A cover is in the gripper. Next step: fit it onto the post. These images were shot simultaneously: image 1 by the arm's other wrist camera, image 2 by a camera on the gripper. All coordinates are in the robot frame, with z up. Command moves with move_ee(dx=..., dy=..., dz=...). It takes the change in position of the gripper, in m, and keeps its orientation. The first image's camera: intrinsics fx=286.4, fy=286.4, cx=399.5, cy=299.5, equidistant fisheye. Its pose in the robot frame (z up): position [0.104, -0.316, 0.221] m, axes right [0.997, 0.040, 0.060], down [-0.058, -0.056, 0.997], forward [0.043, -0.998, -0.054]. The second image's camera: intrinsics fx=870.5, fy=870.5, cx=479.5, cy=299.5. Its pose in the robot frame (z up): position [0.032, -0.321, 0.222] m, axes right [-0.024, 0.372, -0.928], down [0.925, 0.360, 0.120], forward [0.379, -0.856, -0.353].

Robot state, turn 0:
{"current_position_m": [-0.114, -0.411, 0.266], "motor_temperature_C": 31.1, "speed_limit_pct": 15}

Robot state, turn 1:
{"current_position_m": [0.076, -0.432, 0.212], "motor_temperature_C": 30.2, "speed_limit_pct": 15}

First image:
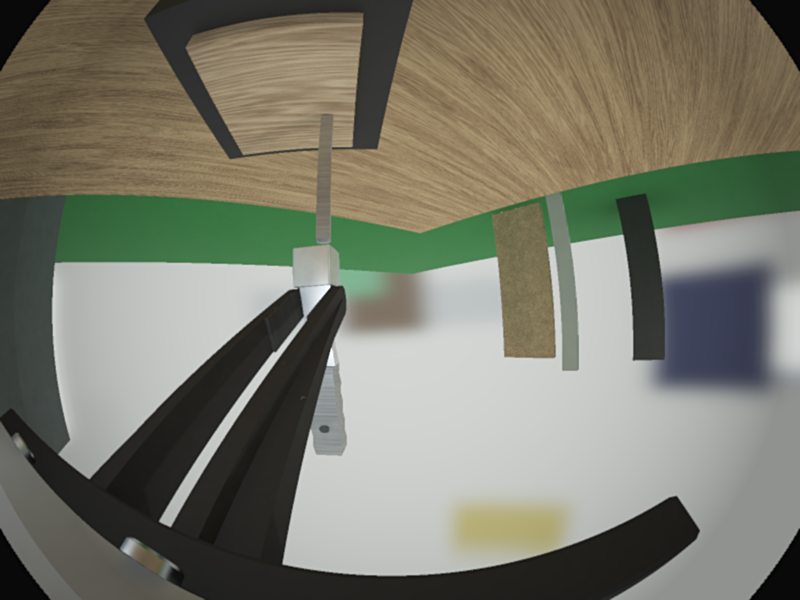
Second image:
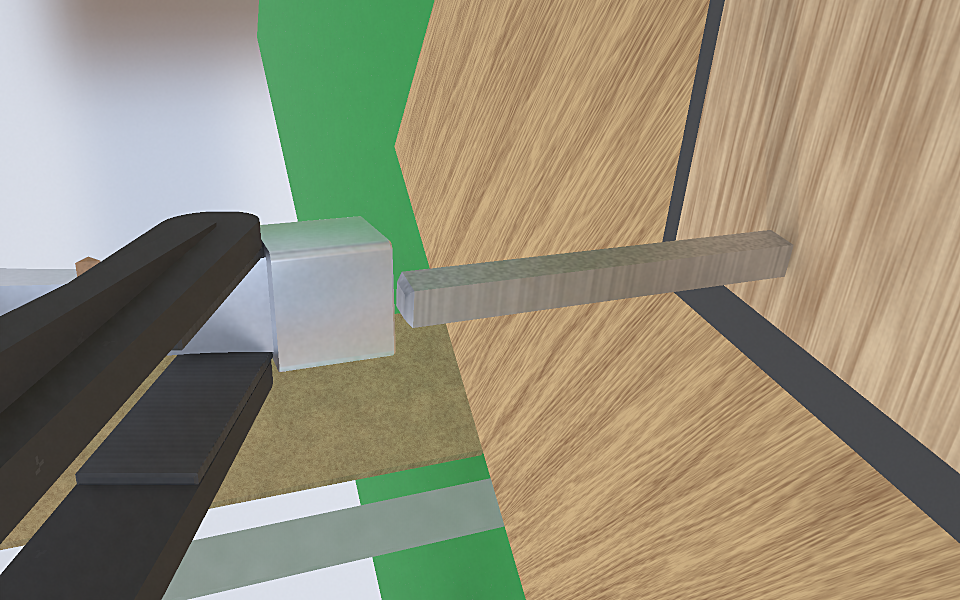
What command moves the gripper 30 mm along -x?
move_ee(dx=-0.030, dy=0.000, dz=0.000)
